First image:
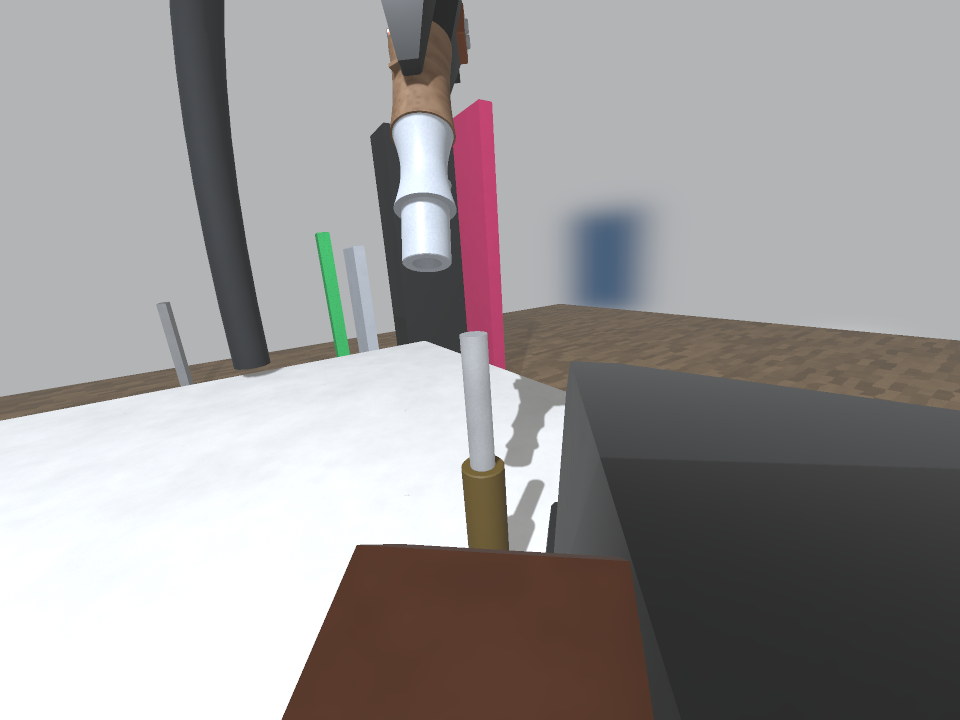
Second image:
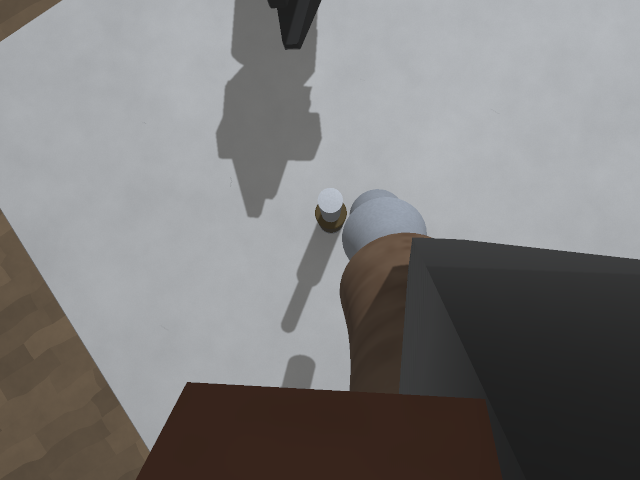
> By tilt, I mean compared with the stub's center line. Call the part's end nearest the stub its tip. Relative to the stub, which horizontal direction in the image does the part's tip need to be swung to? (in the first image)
Right

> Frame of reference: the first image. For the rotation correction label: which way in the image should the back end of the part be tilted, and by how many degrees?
Left, 3°

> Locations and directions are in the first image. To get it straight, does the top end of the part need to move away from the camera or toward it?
Toward

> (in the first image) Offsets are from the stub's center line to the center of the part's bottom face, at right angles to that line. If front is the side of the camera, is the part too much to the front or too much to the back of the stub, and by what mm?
Too much to the back, 10.7 mm.

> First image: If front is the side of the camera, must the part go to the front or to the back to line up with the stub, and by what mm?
To the front, 10.7 mm.

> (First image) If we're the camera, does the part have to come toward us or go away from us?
toward us

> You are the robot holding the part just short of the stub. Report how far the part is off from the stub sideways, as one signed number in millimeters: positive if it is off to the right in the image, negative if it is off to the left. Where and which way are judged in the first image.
-15.8 mm
